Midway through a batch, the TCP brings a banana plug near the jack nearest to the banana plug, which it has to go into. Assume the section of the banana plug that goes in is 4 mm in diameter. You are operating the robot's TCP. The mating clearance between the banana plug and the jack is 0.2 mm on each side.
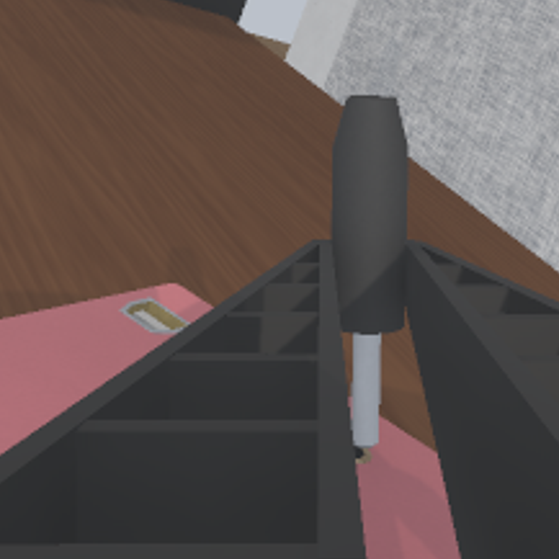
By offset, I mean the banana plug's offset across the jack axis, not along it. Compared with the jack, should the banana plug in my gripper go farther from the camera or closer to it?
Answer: It should go closer to the camera.
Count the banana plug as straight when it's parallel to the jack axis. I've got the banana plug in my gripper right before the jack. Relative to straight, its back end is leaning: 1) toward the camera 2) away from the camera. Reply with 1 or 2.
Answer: 2
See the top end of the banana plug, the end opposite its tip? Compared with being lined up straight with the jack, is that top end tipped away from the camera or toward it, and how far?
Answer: Away from the camera, 4 degrees.
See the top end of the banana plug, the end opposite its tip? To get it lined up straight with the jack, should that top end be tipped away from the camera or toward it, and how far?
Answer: Toward the camera, 4 degrees.
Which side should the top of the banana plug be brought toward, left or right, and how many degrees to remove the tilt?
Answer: Right, 21°
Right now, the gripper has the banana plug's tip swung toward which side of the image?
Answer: Right
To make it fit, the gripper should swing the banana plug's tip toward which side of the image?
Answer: Left
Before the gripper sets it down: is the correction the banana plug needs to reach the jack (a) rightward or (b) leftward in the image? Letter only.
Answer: b
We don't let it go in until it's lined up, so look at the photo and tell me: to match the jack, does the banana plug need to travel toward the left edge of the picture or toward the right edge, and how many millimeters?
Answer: Toward the left edge, 1.7 mm
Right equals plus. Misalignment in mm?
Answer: 1.7 mm
